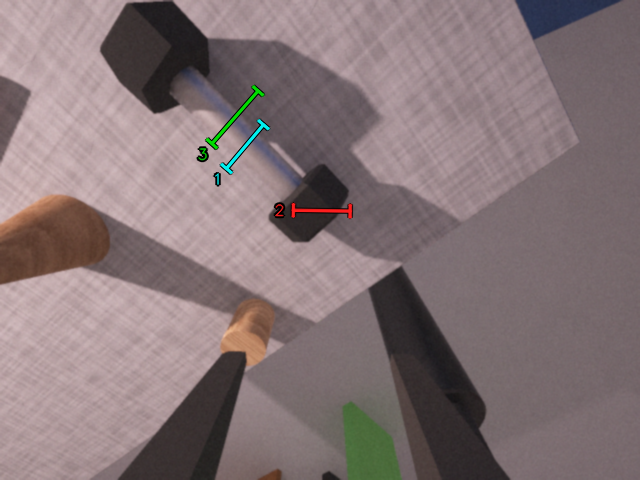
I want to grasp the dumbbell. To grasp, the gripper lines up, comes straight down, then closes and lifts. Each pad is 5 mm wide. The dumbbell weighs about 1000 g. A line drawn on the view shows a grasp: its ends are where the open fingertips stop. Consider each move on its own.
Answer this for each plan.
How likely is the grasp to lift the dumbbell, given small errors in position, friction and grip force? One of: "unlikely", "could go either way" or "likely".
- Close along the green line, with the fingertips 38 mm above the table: unlikely
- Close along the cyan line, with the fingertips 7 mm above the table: likely
